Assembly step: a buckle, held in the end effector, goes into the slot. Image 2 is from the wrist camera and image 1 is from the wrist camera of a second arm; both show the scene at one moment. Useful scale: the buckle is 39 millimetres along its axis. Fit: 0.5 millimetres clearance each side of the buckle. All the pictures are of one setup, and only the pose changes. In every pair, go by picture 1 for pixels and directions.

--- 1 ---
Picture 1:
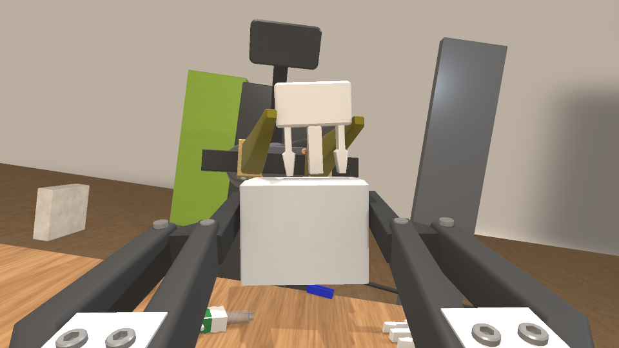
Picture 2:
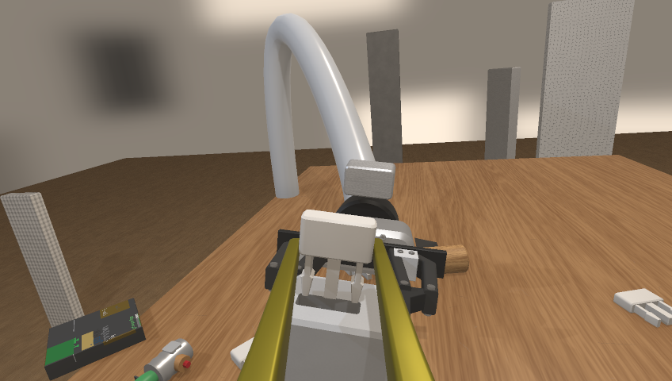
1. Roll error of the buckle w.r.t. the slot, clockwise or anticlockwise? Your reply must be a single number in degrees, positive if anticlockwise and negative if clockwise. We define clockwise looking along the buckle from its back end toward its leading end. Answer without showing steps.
4

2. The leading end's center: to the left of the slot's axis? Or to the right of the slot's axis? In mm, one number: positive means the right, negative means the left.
-0.2

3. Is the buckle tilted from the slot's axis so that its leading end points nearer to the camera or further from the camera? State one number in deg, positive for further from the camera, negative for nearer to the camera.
4

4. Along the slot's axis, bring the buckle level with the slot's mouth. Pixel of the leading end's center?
(315, 178)

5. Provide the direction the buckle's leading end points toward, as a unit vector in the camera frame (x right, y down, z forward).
[0.04, 0.99, 0.10]

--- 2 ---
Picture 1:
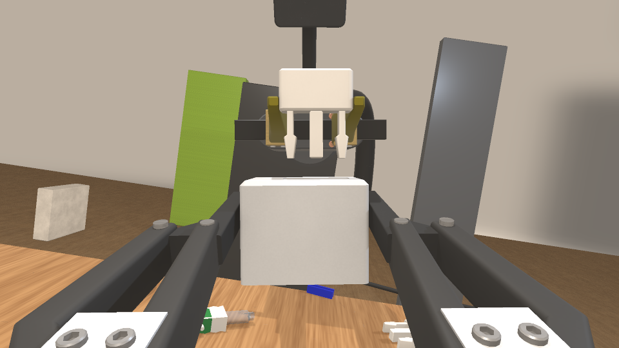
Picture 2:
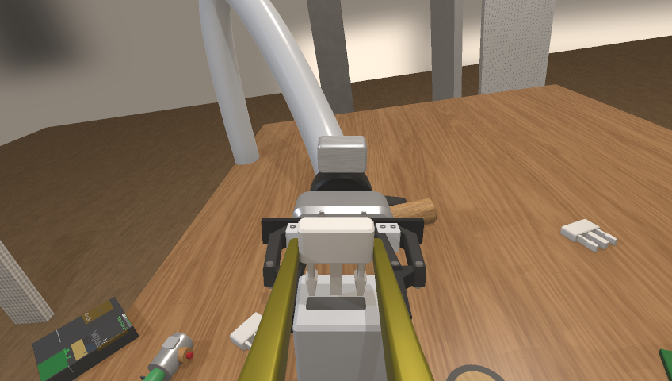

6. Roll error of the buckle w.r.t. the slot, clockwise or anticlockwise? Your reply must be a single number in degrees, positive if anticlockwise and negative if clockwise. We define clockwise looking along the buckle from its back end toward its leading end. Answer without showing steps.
0

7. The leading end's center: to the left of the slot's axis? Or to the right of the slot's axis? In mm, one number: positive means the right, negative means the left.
0.0

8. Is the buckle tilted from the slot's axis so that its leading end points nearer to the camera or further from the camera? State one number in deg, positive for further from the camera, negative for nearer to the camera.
0

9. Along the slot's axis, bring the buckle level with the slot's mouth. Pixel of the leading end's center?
(316, 178)

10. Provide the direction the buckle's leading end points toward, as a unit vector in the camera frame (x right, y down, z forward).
[0.00, 1.00, 0.03]

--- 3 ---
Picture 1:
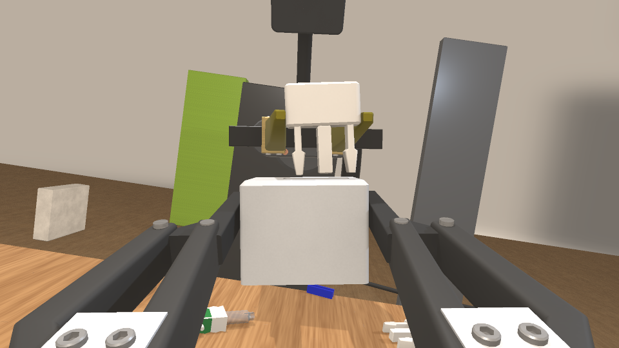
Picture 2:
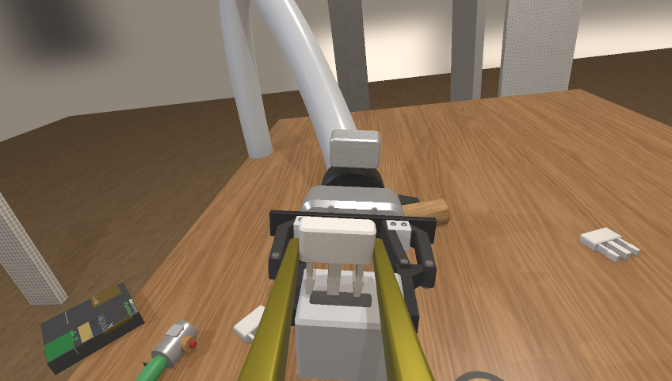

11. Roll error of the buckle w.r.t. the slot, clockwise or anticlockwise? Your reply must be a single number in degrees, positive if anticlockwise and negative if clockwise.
3

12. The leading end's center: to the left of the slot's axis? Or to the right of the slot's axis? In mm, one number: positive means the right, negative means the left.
4.1

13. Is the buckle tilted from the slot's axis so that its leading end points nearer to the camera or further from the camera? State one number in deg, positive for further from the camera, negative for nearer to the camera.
0

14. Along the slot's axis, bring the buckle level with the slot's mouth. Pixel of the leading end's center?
(325, 178)

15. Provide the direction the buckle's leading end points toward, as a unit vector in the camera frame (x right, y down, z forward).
[0.04, 1.00, 0.03]

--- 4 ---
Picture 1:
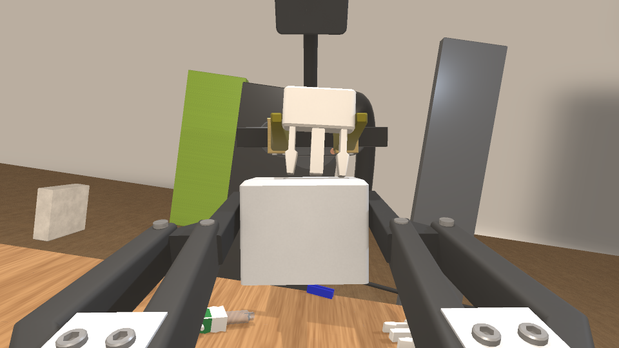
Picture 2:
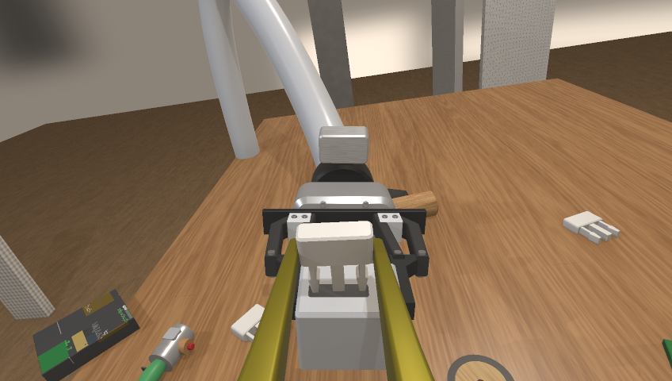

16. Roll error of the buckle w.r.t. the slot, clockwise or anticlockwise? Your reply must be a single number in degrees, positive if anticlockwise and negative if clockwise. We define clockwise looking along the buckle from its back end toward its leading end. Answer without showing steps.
0

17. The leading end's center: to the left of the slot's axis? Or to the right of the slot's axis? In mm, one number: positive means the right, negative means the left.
-0.1

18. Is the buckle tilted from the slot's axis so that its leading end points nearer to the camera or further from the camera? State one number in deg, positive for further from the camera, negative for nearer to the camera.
-9

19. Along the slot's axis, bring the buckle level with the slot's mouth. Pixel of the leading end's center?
(316, 178)

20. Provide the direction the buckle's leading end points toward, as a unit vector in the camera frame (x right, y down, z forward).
[-0.05, 0.99, -0.13]
